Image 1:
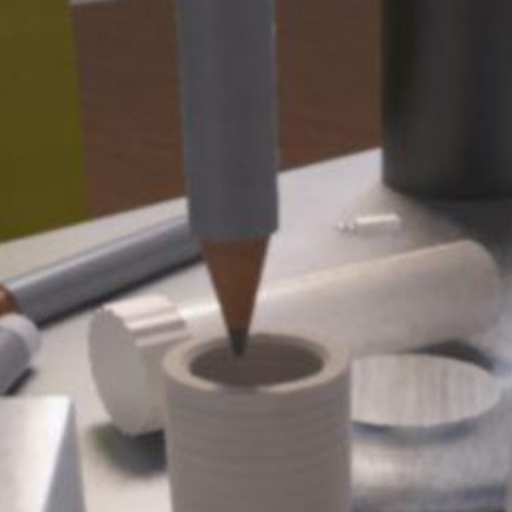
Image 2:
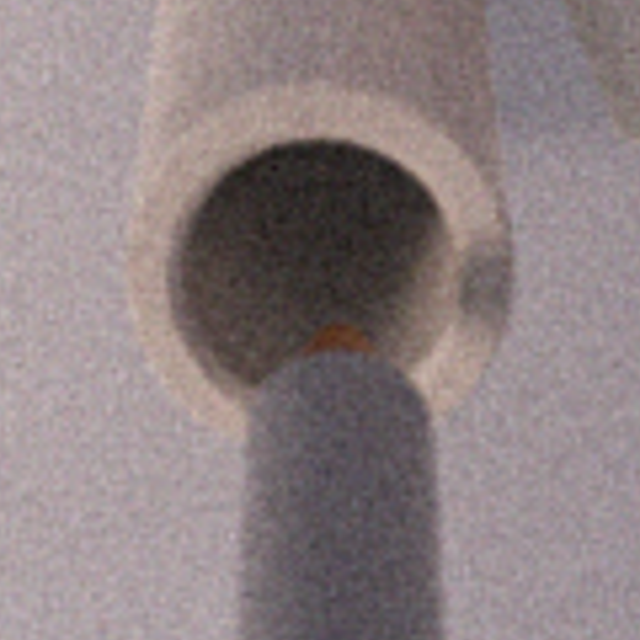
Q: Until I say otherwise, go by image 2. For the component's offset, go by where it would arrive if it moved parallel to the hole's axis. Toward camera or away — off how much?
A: 2.4 mm away from the camera.

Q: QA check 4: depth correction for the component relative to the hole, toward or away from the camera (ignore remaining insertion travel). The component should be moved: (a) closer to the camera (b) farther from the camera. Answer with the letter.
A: a

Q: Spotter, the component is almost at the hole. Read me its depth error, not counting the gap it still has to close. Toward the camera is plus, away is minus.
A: -2.4 mm

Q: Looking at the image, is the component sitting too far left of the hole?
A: No
